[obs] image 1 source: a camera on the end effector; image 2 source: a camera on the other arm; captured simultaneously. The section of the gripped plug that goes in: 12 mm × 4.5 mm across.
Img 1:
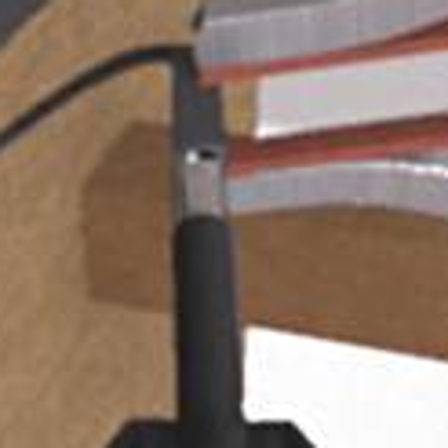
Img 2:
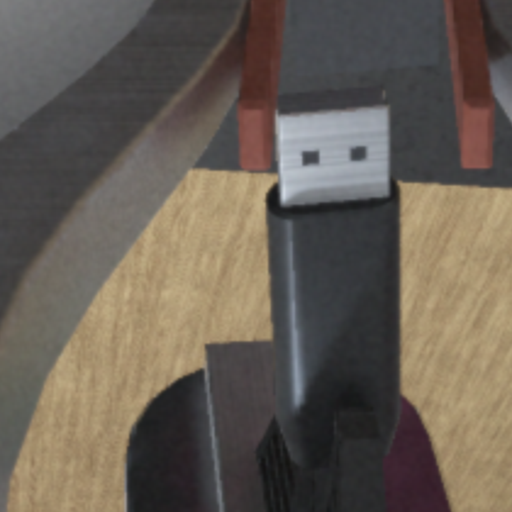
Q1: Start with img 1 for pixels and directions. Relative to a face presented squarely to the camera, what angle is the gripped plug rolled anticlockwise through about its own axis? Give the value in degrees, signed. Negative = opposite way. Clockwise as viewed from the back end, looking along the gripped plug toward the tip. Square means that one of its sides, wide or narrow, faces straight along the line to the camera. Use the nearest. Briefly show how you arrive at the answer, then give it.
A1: Across its tip, its midline runs from (183, 193) to (215, 193)
Square to the camera, that would run from (183, 194) to (215, 192)
So it's rolled about 2° clockwise
=> -2

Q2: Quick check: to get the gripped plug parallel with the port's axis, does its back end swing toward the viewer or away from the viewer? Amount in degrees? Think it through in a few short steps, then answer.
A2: If it were straight, the gripped plug would be seen about 41° from end-on
It's seen about 41° from end-on
Its back end leans 41 - 41 = 0°
=> 0 degrees

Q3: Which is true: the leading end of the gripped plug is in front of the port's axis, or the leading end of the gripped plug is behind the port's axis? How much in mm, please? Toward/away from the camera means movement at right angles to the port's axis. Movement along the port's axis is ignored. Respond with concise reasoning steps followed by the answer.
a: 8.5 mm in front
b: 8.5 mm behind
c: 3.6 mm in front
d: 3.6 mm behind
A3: Img 1: tip at (199, 193), port at (199, 186)
Img 2: tip at (331, 100), port at (363, 52)
Let g be the gap along the axis, d the offset away from img 1's camera, and s the offset to the right in img 1
s ≈ 0.0 mm
In img 1 it looks 1.0 mm out along the axis: 0.65 g + 0.76 d = 1.0
In img 2 it looks 5.1 mm out along the axis: 0.86 g - 0.05 d + 0.51 s = 5.1
Solving: g = 5.7 mm, d = -3.6 mm
=> c
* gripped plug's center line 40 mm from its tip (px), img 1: (210, 423)
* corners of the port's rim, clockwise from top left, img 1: (181, 152), (216, 151), (215, 218), (182, 218)
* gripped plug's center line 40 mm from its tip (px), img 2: (338, 382)
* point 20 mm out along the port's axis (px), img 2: (364, 205)
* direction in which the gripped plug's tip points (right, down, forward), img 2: [-0.02, -0.90, -0.43]
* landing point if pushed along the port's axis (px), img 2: (330, 54)
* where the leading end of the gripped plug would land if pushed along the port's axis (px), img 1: (198, 166)

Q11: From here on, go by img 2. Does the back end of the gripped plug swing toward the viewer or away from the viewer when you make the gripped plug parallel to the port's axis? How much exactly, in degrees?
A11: 0 degrees

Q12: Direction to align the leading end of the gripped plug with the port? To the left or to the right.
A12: right

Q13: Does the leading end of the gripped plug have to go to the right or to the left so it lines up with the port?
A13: right
